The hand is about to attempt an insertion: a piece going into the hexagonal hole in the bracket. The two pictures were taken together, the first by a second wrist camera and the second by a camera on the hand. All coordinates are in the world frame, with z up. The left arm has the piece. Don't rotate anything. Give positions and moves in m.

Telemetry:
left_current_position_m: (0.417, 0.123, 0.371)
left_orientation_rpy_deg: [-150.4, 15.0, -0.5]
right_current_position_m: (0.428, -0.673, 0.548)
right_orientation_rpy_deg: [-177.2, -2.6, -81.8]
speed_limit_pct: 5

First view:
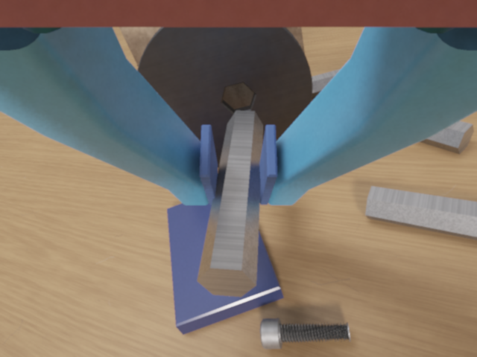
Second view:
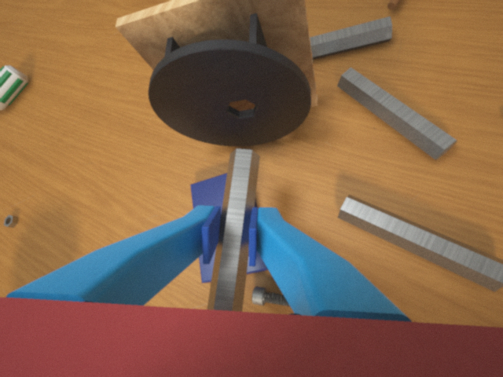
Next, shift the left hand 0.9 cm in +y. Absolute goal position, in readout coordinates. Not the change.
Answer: (0.417, 0.132, 0.371)
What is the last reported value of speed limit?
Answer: 5%
